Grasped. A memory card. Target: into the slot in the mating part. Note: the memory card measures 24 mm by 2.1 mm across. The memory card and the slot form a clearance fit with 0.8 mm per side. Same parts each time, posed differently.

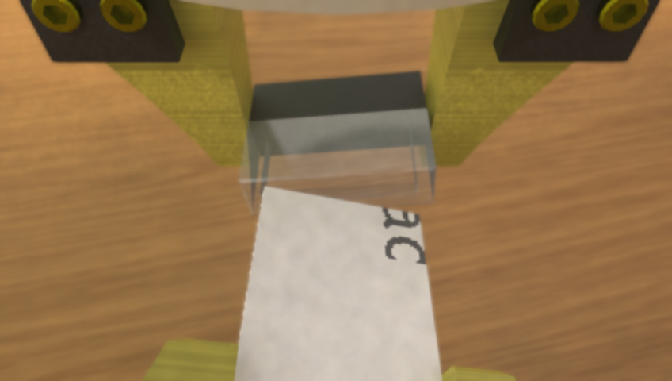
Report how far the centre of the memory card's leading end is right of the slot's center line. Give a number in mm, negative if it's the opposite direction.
+1
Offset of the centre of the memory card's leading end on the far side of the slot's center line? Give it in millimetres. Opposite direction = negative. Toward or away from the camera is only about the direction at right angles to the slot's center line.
-4

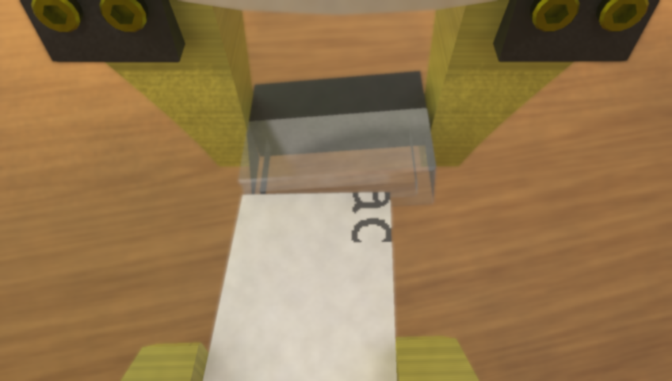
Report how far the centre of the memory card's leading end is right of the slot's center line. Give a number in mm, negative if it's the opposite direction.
-4
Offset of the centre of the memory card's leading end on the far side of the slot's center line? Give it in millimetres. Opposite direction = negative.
0

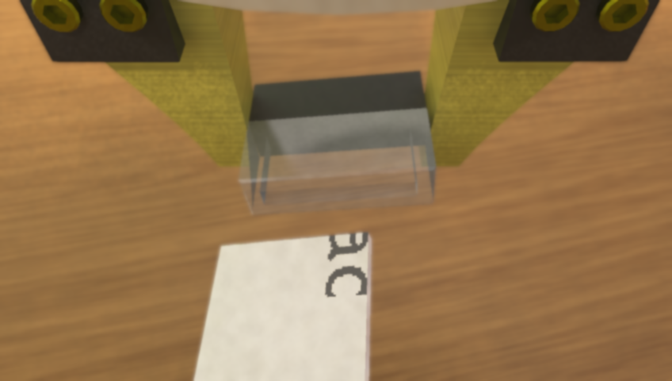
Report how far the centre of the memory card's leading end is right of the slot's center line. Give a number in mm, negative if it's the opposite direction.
-7
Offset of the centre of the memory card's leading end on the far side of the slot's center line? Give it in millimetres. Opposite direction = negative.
+1

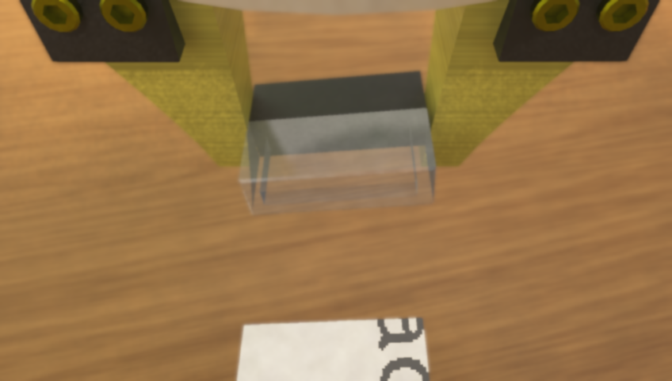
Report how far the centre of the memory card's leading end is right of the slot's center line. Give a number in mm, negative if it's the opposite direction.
-1
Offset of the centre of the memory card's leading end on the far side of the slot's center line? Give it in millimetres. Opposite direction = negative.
0

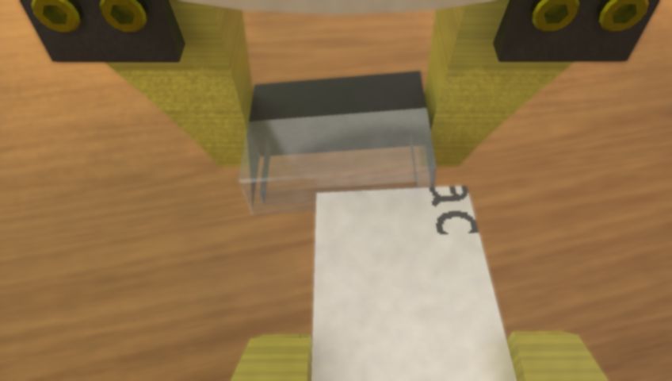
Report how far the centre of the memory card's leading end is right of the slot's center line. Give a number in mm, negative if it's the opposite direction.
+9
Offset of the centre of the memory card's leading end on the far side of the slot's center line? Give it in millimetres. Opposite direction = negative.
0

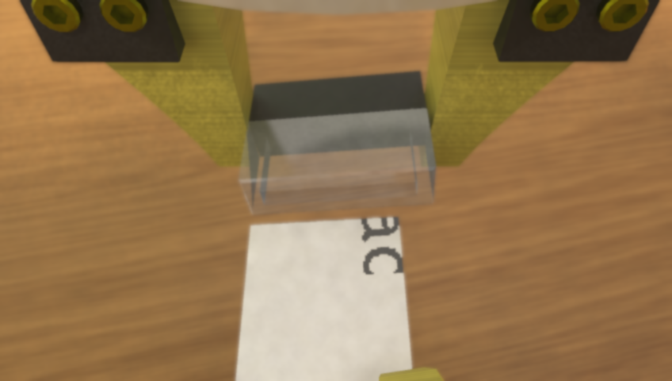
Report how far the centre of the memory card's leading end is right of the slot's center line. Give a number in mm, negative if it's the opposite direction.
-2
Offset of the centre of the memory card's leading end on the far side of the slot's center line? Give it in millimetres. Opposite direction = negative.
+3

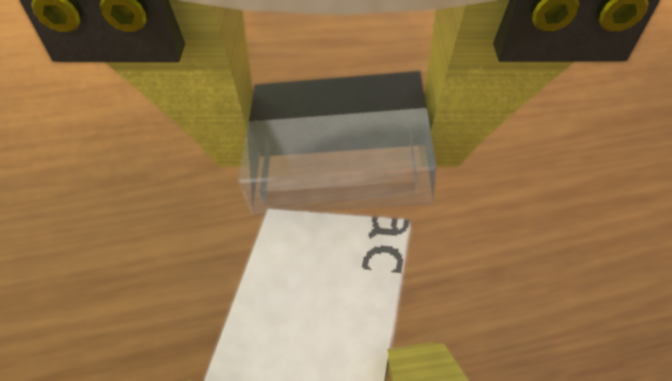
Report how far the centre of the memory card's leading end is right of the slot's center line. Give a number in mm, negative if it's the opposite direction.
0
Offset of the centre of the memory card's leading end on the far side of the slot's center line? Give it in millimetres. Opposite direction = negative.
+3
